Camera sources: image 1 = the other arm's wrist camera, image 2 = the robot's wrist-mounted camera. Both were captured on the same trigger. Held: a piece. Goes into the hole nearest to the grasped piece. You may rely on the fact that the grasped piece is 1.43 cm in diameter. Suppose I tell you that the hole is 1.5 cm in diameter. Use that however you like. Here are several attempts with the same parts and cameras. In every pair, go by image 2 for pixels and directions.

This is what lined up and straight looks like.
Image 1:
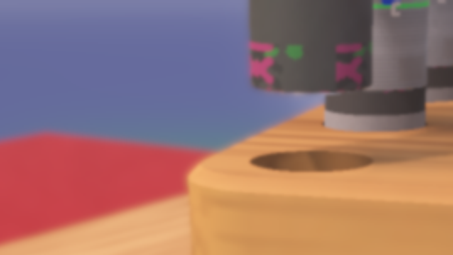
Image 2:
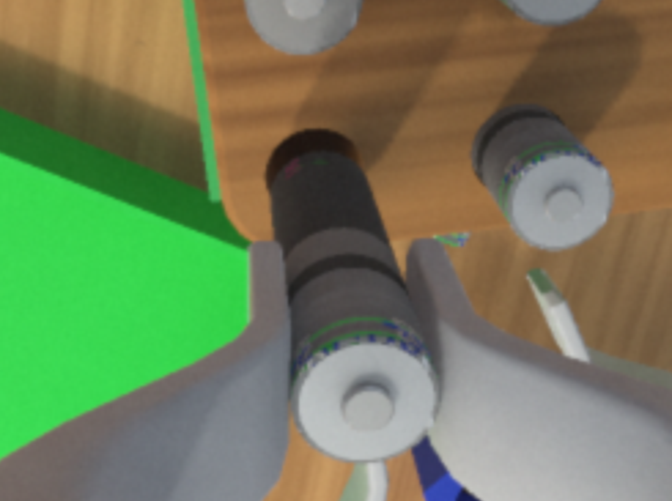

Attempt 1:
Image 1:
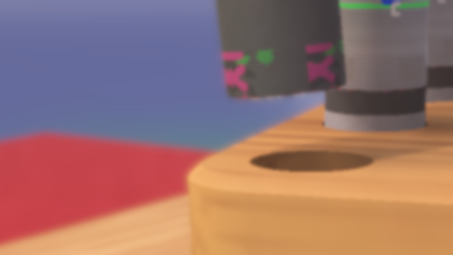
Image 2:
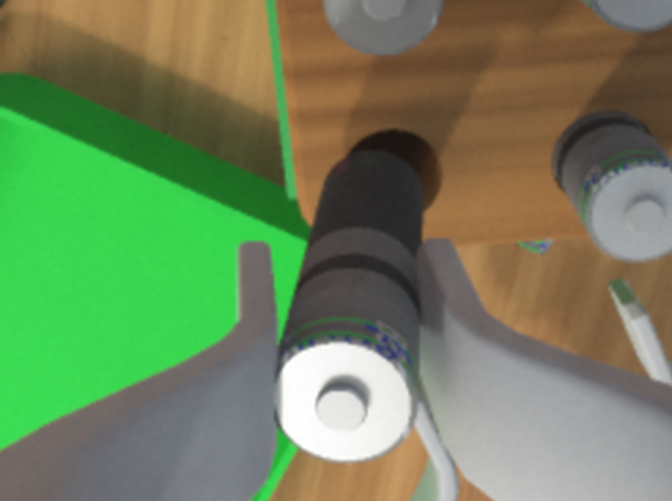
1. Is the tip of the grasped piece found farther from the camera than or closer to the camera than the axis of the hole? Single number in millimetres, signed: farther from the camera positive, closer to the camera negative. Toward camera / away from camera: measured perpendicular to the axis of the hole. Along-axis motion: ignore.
-0.6

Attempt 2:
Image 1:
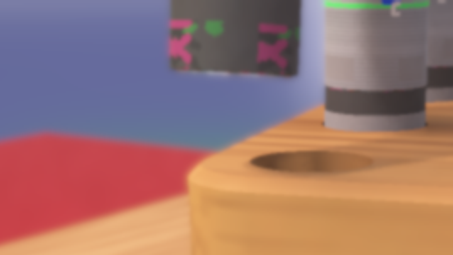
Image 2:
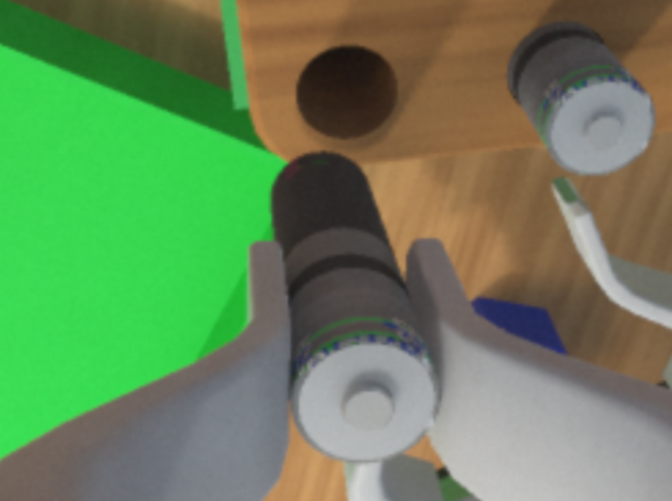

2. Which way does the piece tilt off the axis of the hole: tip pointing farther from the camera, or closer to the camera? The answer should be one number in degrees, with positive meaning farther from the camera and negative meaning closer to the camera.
7

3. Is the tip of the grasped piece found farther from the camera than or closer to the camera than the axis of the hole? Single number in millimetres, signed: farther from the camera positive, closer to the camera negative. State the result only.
10.1

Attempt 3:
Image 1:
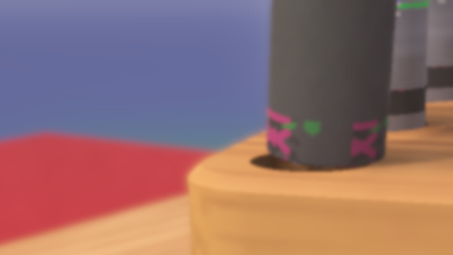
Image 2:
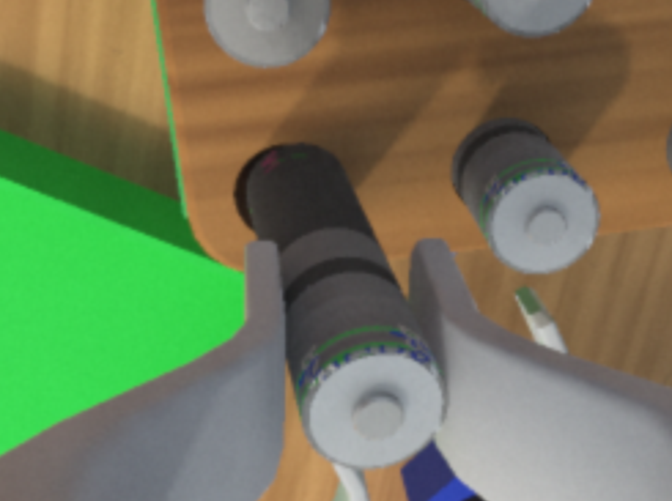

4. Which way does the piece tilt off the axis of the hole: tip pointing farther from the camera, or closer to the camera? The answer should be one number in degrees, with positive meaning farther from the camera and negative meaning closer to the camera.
-4

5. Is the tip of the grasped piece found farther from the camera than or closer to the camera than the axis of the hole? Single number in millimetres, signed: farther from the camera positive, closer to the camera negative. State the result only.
-0.8

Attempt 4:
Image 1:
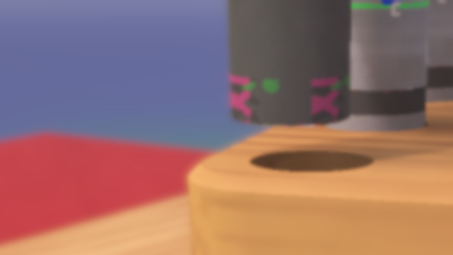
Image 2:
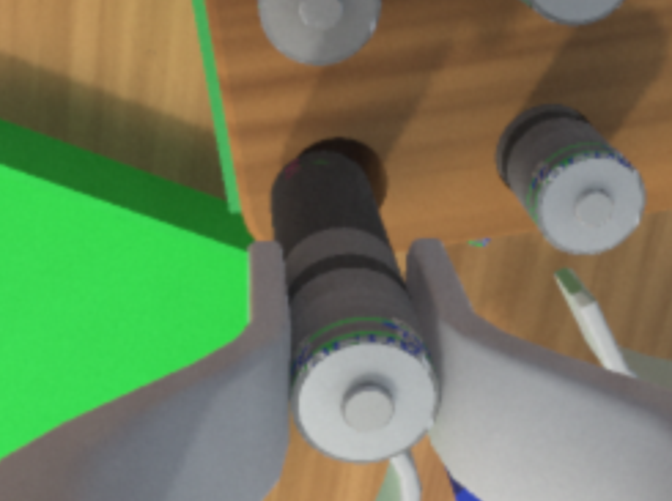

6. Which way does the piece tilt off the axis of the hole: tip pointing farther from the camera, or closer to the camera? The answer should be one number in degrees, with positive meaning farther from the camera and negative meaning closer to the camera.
0

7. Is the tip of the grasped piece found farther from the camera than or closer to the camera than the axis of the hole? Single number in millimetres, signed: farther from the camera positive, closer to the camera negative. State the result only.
-0.8
